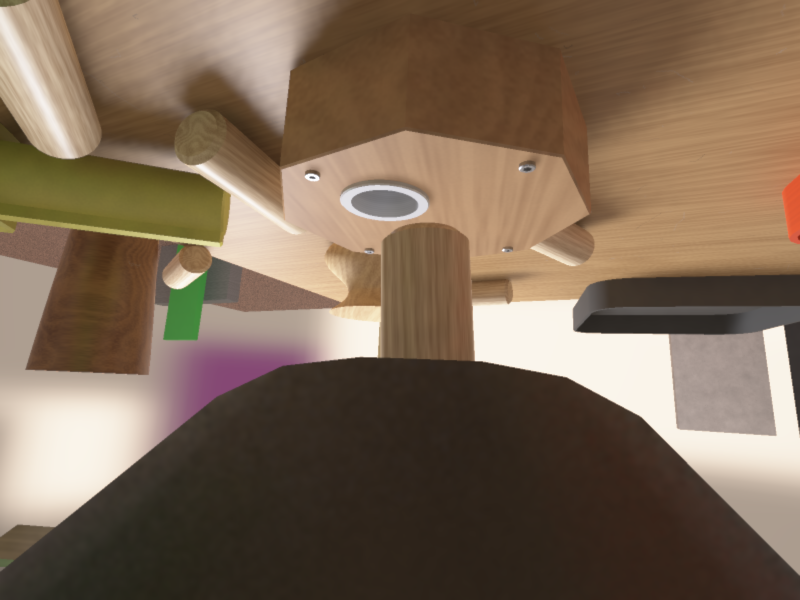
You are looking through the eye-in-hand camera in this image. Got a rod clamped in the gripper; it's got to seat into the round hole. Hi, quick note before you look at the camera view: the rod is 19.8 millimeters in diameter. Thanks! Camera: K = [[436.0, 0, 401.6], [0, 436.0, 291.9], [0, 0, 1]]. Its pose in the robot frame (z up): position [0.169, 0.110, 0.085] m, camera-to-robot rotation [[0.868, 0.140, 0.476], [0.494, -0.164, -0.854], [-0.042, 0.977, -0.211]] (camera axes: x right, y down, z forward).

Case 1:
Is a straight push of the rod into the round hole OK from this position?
Not yet. Swing the rod's tail end 3 degrees left and 2 degrees farther from the camera, pivoting on its tip. Shift the rod 10.7 mm left and 29.4 mm farther from the camera. Then push it straight in.
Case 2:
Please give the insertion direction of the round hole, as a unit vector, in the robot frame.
[0.00, 0.00, -1.00]
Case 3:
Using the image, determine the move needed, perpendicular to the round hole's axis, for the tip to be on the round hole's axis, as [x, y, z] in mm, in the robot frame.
[4.7, -30.9, 0.0]
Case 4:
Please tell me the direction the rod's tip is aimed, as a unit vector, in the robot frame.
[-0.03, -0.06, -1.00]
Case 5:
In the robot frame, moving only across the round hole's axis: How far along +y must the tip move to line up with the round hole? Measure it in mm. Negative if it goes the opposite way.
-30.9
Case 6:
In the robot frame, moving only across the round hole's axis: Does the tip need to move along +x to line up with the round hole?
Yes
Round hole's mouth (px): x=384, y=204
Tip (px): x=424, y=236
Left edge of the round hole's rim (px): x=351, y=203
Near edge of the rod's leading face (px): x=427, y=222
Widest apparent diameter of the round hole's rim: 68 px
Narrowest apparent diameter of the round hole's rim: 27 px
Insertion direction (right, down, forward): [0.04, -0.98, 0.21]
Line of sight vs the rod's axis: 68 degrees
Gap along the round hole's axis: 19.9 mm
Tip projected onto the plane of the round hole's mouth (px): x=427, y=156
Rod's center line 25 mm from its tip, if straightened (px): x=421, y=347
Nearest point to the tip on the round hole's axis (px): x=381, y=268
